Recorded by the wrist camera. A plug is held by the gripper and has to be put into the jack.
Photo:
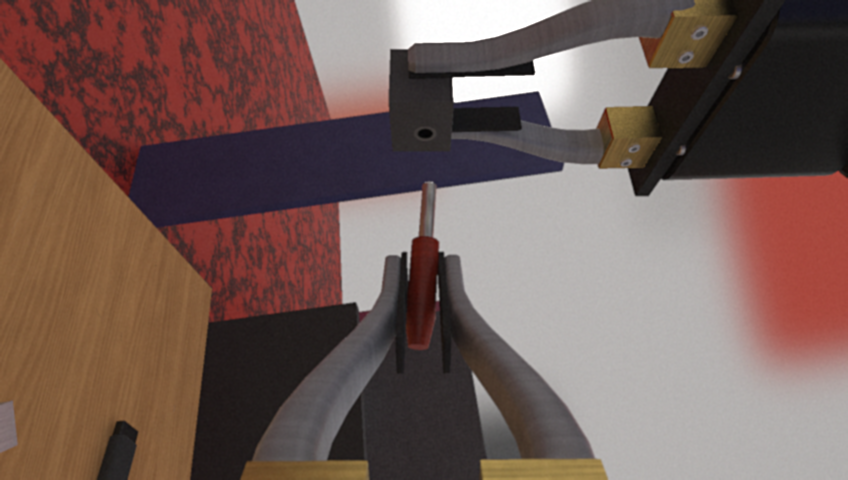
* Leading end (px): (429, 184)
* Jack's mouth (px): (425, 133)
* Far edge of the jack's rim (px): (425, 138)
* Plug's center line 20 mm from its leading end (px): (425, 249)
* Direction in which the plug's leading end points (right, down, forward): [0.06, -0.89, 0.45]
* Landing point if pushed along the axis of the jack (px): (428, 126)
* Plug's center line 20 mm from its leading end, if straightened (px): (430, 248)

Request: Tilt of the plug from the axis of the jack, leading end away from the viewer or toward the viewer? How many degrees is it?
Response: 1.2° toward

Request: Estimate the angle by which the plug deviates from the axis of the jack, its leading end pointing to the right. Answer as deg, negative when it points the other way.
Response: 4.1

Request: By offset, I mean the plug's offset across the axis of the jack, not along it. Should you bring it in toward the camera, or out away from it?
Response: Out away from it

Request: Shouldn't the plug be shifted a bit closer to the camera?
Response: No
